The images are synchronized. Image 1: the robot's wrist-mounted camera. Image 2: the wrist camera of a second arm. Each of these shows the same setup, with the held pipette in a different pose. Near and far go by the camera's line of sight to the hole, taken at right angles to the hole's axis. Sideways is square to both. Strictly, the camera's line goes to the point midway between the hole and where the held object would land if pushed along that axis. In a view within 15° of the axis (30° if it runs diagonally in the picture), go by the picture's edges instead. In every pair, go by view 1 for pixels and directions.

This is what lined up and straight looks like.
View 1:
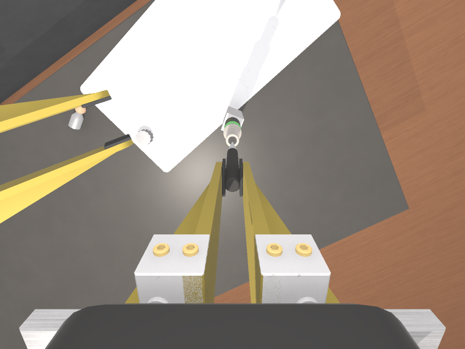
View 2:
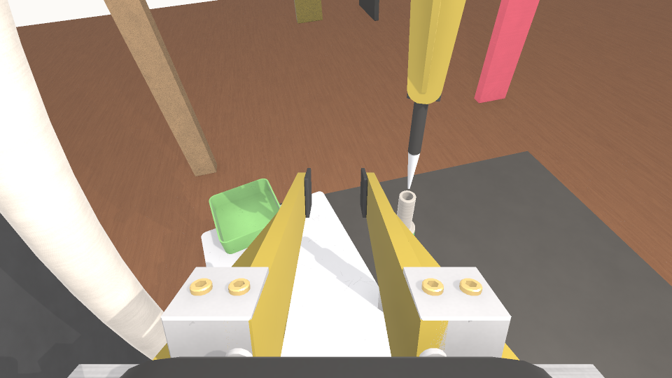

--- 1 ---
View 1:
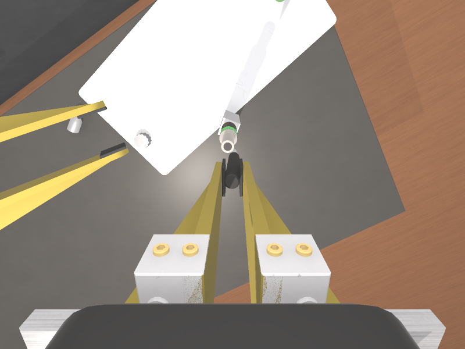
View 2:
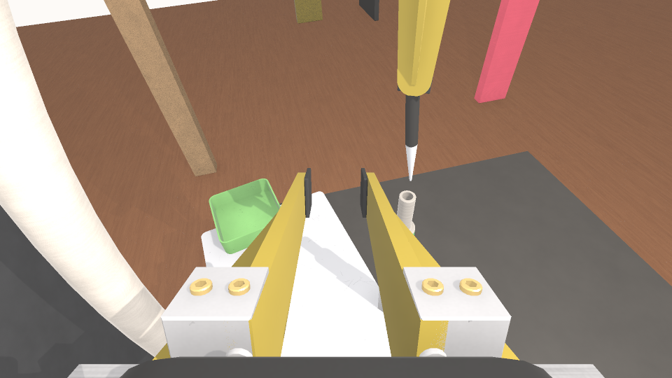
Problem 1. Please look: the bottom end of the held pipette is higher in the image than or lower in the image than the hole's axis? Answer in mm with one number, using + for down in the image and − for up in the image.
0.1
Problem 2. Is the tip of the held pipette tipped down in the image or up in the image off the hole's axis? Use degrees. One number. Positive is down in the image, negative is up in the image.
5
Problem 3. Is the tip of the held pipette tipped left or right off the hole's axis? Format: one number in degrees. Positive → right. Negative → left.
1
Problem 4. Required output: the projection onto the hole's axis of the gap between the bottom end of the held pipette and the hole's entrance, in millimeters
12.3 mm

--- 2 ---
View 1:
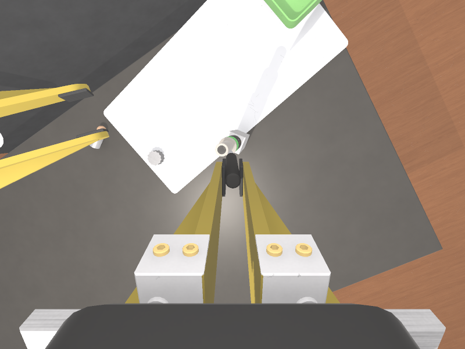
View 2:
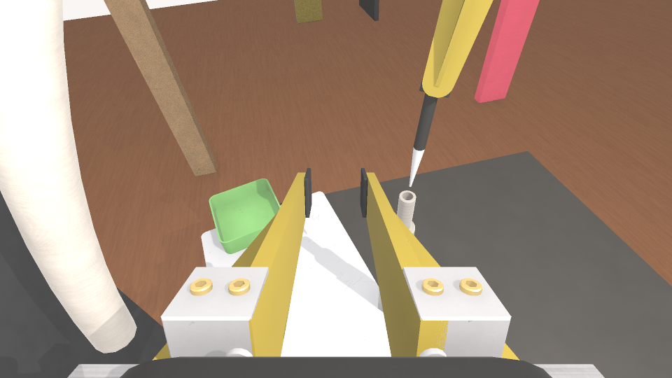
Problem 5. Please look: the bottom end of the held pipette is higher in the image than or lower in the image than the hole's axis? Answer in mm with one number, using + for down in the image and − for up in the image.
0.6
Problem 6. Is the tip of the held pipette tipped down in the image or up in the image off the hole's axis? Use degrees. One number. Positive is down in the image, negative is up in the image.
-3
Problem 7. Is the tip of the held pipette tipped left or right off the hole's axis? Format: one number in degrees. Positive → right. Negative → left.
-8
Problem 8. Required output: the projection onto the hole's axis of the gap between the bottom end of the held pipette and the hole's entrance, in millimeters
2.4 mm

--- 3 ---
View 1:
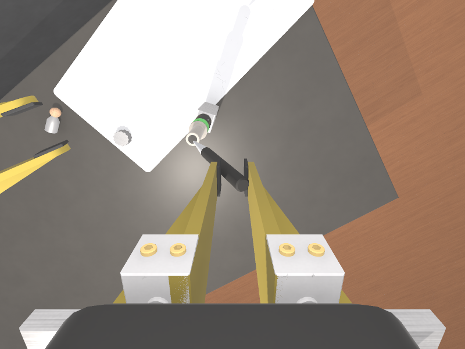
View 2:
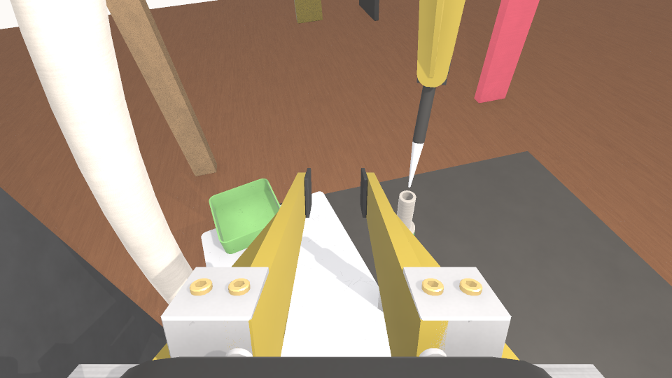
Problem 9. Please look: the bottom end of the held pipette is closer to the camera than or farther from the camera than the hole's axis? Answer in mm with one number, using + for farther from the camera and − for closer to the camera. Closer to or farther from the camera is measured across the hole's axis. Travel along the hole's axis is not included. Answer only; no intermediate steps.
-1.5
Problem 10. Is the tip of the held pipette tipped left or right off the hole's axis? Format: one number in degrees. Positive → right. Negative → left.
-20
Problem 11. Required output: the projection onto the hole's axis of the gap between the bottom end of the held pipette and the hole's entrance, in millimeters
9.1 mm
